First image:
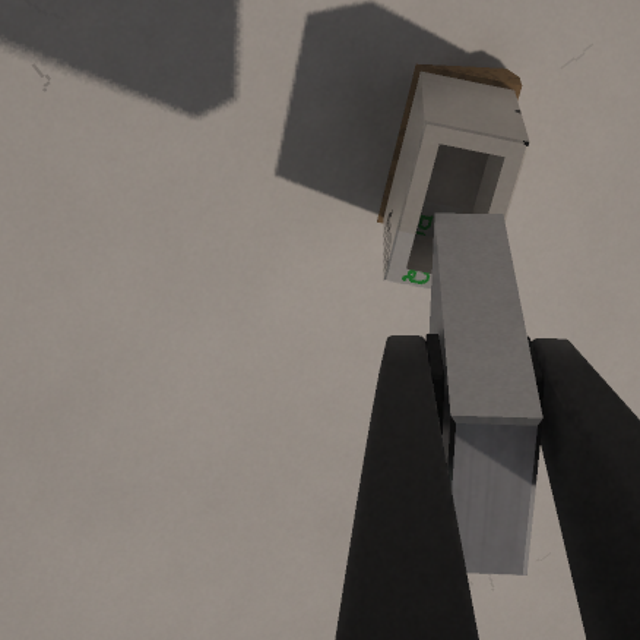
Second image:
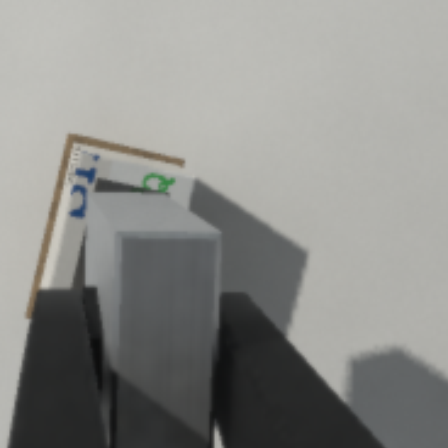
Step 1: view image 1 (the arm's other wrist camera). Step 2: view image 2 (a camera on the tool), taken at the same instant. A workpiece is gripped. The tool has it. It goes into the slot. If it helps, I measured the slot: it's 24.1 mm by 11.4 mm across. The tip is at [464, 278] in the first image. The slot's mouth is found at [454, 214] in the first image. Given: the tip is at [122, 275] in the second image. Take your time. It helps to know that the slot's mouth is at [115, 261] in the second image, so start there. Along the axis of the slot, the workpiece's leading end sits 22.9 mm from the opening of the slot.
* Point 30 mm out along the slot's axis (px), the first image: [463, 293]
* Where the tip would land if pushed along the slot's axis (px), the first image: [457, 220]
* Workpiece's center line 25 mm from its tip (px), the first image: [474, 361]
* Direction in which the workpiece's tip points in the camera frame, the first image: [0.09, -0.48, 0.87]
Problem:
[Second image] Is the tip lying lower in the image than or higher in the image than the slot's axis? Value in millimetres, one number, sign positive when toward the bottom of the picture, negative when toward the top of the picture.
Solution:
-1.0
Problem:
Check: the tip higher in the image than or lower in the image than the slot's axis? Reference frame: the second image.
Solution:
Higher
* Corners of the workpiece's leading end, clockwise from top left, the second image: [91, 196], [158, 197], [153, 354], [87, 352]
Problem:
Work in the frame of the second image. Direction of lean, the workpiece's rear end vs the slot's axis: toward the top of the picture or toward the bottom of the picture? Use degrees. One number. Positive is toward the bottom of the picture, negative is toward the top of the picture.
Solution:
-0.9
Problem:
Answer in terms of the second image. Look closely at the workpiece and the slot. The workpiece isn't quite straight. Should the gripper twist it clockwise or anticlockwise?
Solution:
clockwise
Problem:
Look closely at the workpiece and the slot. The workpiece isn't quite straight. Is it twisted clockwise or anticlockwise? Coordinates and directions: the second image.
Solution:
anticlockwise
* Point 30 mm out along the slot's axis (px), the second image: [130, 291]
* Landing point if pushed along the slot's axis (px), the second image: [111, 254]
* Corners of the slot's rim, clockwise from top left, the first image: [439, 143], [505, 157], [468, 281], [406, 268]
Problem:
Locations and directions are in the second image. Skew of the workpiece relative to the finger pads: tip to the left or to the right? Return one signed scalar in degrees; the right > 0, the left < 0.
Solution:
-0.2
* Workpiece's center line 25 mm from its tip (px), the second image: [137, 301]
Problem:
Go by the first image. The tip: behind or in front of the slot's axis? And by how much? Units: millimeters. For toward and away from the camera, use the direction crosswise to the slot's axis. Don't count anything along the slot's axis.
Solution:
Behind, 1.1 mm
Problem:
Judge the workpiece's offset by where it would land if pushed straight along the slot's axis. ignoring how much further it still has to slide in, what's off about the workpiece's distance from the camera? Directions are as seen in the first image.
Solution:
it's too far
